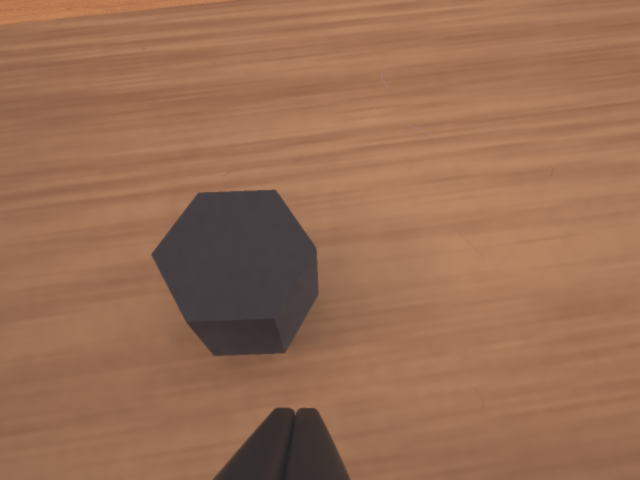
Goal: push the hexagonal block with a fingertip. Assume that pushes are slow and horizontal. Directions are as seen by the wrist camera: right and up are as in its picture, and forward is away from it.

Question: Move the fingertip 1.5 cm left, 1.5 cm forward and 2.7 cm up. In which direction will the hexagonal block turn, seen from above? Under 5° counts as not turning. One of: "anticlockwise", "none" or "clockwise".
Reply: none
